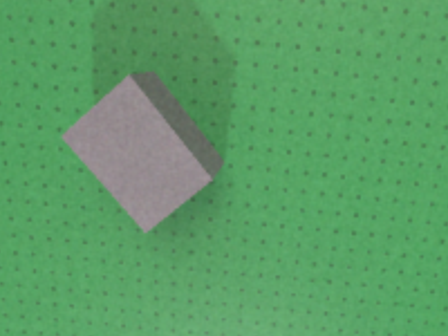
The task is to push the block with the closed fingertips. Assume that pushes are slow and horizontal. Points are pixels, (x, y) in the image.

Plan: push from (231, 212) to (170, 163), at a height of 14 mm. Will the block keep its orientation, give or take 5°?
Yes
